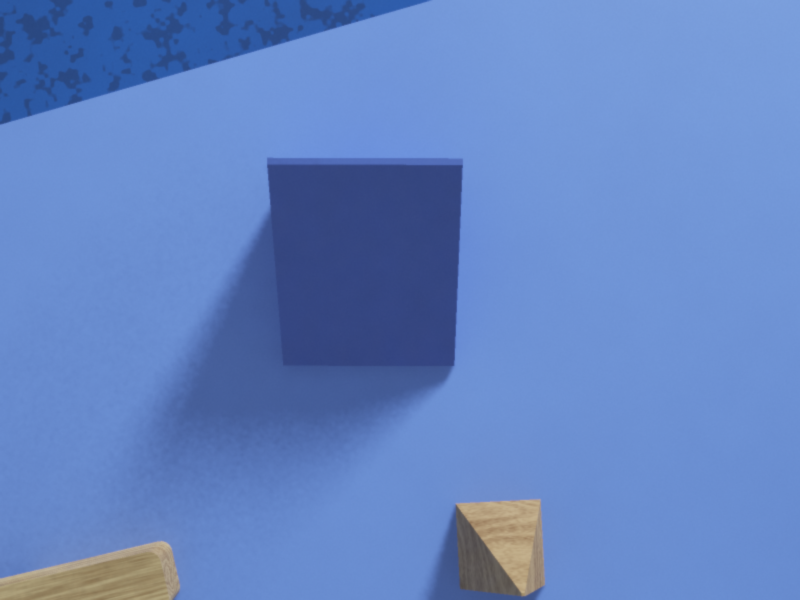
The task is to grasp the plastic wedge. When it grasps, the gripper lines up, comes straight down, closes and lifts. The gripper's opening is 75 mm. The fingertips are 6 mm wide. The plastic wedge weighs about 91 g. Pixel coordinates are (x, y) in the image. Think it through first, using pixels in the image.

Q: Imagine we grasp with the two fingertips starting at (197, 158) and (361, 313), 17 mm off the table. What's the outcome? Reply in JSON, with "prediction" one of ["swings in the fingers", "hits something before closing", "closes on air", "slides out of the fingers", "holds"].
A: Way in: a finger hits the plastic wedge at (368, 308).
Answer: {"prediction": "hits something before closing"}
